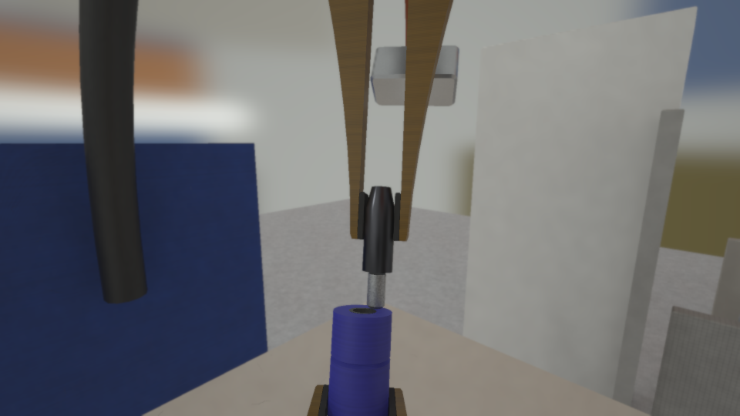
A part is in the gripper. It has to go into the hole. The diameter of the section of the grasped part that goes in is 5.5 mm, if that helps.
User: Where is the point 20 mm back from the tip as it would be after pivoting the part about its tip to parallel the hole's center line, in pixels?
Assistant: (378, 241)
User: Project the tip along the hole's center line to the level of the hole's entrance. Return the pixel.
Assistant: (375, 308)
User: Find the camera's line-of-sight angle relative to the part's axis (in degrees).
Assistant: 77°
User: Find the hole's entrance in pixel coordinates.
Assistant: (362, 310)
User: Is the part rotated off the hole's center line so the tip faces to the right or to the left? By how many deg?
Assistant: 0°
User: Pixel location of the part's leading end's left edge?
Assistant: (369, 307)
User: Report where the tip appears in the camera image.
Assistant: (375, 307)
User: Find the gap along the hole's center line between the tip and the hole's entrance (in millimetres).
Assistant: 0.2 mm
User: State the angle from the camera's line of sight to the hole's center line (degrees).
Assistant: 78°
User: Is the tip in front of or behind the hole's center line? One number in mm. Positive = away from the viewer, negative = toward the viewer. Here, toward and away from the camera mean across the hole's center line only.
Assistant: 4.4
